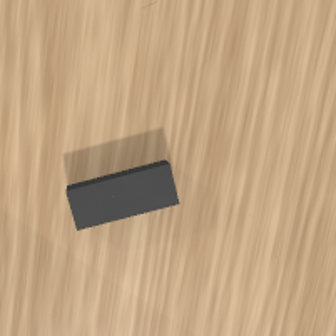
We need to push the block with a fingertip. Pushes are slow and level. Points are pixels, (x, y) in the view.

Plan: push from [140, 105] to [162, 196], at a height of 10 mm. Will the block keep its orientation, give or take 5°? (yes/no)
no
